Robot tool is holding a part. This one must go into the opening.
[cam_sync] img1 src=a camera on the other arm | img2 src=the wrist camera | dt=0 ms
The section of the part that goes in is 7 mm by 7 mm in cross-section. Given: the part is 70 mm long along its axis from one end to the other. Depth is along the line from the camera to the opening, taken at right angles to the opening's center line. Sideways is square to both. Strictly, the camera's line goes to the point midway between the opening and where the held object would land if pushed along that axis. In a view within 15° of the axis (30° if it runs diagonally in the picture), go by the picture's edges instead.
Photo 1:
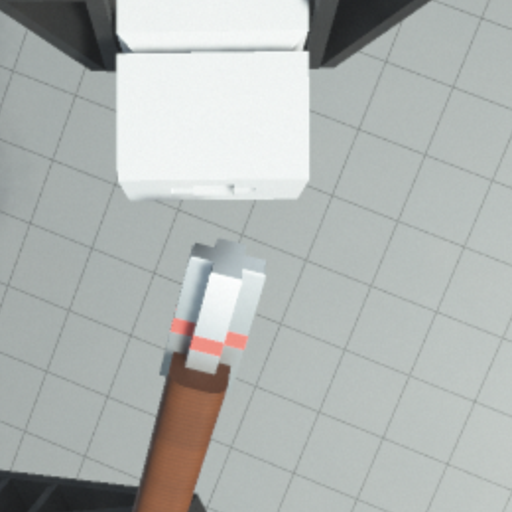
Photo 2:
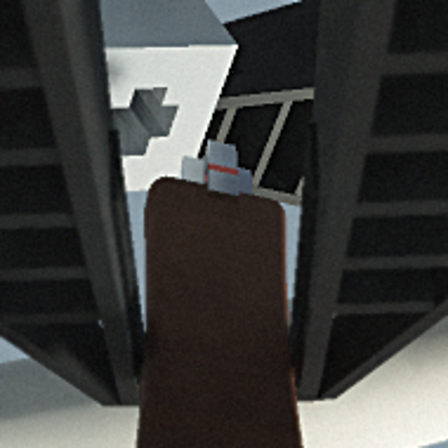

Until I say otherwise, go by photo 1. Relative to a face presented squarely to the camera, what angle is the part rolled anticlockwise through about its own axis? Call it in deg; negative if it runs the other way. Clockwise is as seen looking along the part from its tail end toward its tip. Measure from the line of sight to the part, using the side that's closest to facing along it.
-3

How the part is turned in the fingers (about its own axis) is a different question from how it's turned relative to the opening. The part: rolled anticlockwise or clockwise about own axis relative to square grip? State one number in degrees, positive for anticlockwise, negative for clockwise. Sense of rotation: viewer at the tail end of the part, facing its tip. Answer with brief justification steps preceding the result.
Across its tip, its midline runs from (191, 249) to (266, 267)
Square in the fingers, that would run from (194, 244) to (265, 272)
So it's rolled about 15° clockwise
Answer: -15

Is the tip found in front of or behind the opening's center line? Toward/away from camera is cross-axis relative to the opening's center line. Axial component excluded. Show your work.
Photo 1: tip at (229, 258), opening at (213, 190)
Photo 2: tip at (213, 175), opening at (140, 122)
Let g be the gap along the axis, d the offset away from photo 1's camera, and s the offset to the right in photo 1
s ≈ 1.4 mm
In photo 1 it looks 6.1 mm out along the axis: 0.99 g + 0.11 d = 6.1
In photo 2 it looks 3.1 mm across the axis (right is positive): -0.72 d - 0.69 s = 3.1
Solving: g = 6.8 mm, d = -5.6 mm
Answer: in front

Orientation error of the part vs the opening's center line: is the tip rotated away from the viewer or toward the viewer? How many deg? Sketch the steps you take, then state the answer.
If it were straight, the part would be seen about 87° from end-on
It's seen about 119° from end-on
Its tail end leans 119 - 87 = 32° away from the viewer, so its tip points toward the viewer
Answer: toward, 32 degrees

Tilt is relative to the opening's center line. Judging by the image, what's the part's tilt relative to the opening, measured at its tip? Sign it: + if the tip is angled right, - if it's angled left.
14°
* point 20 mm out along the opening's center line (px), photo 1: (214, 401)
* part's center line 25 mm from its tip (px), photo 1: (170, 468)
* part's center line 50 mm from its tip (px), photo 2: (219, 421)
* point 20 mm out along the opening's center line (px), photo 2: (232, 258)
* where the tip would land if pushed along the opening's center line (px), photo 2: (183, 131)
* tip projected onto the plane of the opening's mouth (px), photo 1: (228, 183)

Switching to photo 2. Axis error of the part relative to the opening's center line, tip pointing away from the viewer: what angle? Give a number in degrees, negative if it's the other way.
+34
